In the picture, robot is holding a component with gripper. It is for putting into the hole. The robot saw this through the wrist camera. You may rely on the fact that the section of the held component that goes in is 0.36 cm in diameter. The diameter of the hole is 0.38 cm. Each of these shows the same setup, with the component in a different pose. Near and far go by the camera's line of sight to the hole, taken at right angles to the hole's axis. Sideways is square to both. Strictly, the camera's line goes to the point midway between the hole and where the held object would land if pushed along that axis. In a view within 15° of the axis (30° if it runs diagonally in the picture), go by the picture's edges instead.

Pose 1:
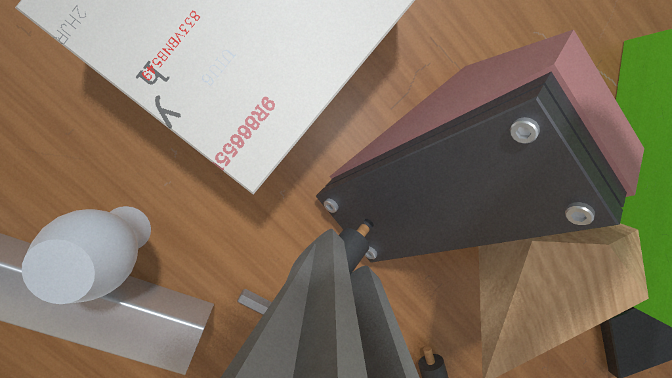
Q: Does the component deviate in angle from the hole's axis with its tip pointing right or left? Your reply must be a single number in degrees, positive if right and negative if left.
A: 0
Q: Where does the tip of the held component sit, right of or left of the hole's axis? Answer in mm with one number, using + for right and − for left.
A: 0.0
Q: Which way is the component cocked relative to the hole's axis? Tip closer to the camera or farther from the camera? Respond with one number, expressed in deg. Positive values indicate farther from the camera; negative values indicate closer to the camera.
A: 0
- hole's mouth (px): (368, 223)
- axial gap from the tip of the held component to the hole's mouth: 2.4 mm

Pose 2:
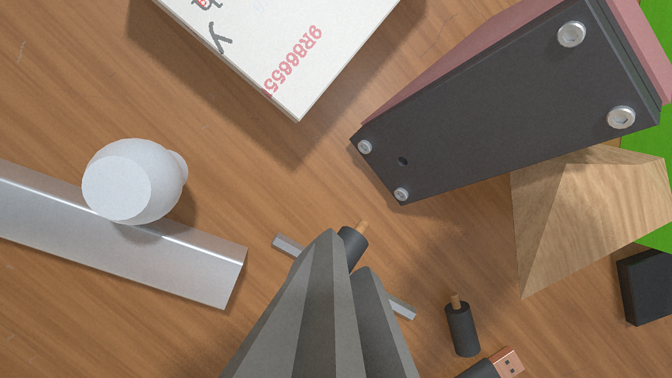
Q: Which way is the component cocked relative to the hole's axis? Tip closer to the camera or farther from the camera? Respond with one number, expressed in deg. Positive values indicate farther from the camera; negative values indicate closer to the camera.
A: -10
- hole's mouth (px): (402, 161)
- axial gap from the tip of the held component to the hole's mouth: 25.9 mm

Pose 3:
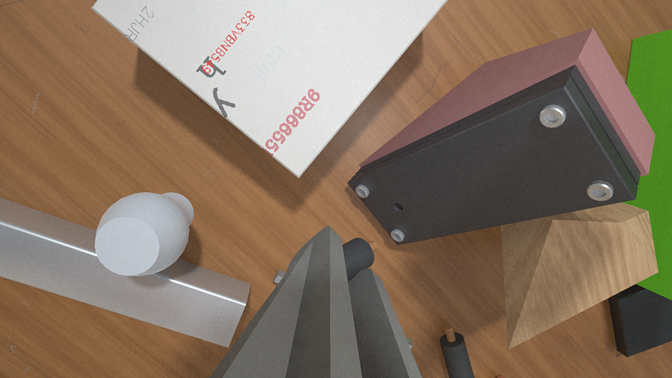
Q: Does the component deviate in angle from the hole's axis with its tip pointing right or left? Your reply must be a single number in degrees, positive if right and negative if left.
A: 16
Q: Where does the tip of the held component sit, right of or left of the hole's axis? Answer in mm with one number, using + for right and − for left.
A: 1.1
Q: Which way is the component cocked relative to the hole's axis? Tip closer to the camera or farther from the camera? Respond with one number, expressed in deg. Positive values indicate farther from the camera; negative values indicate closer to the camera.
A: 13
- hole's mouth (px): (398, 207)
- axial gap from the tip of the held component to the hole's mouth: 19.9 mm
